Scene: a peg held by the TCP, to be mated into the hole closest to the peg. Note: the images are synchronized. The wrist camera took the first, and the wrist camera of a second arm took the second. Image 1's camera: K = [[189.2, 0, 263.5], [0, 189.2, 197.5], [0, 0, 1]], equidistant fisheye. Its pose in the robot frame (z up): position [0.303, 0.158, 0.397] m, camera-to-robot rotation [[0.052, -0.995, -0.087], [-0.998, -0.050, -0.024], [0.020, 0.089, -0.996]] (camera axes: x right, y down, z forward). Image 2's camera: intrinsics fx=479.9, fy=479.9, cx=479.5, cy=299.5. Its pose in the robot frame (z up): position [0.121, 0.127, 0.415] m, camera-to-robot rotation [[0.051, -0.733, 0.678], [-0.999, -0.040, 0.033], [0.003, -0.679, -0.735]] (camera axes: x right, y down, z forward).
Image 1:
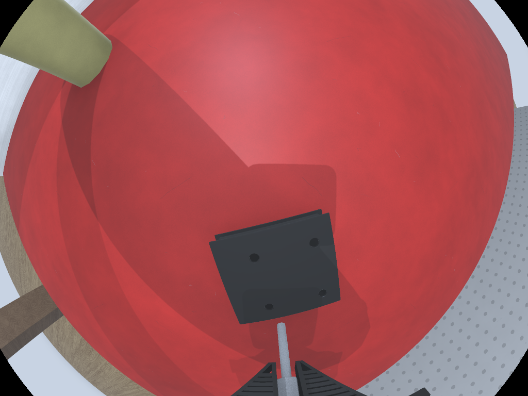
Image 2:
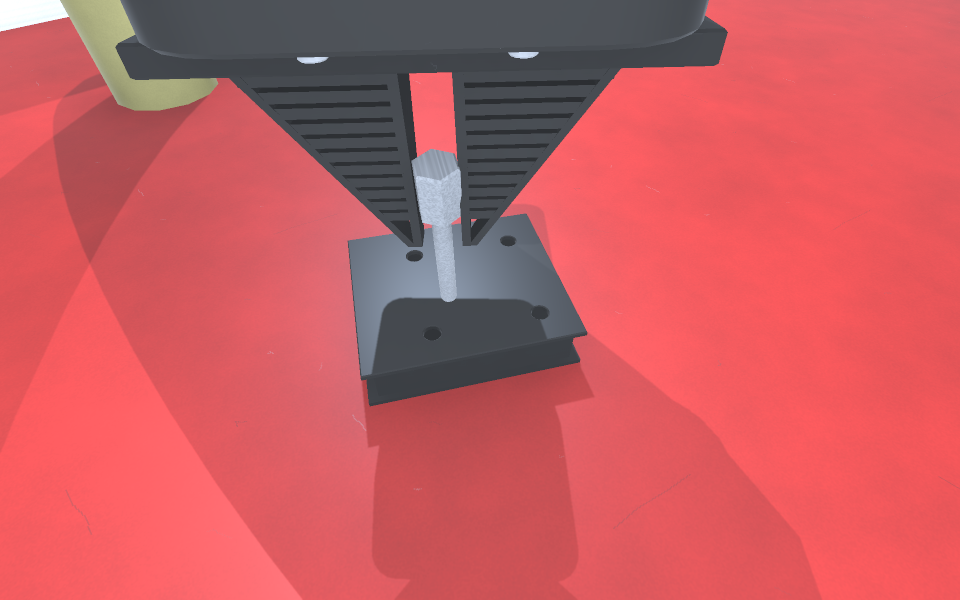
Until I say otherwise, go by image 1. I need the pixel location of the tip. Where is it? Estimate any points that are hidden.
(281, 324)
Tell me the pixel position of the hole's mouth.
(269, 307)
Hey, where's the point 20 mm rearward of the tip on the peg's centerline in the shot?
(284, 352)
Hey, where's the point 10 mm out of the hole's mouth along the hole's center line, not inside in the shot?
(269, 316)
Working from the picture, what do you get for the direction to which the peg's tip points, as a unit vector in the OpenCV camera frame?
[-0.02, -0.28, 0.96]
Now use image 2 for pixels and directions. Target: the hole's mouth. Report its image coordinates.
(432, 332)
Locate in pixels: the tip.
(448, 295)
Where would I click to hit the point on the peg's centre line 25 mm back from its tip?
(443, 243)
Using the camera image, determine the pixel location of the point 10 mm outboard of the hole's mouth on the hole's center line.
(430, 312)
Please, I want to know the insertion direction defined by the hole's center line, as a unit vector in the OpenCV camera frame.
[0.00, 0.68, 0.73]
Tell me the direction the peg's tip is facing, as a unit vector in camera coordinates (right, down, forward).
[0.00, 0.53, 0.85]
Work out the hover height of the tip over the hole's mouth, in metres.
0.0184
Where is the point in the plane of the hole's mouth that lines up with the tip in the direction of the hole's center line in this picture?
(451, 333)
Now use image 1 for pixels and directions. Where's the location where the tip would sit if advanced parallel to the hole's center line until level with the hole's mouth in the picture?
(278, 307)
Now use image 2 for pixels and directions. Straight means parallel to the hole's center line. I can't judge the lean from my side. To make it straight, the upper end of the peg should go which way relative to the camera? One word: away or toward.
away
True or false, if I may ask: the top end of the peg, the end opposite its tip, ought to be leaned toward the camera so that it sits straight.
False
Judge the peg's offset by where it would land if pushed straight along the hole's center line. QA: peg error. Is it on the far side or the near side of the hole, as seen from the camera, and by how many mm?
Near side, 0.9 mm
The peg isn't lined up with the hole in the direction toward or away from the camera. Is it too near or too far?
Too near
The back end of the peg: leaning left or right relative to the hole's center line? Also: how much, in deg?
1° left
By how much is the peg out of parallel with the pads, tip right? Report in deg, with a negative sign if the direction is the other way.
-1
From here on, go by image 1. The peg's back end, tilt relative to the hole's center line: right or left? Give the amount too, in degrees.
1° left
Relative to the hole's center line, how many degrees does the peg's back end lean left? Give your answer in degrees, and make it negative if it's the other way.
1
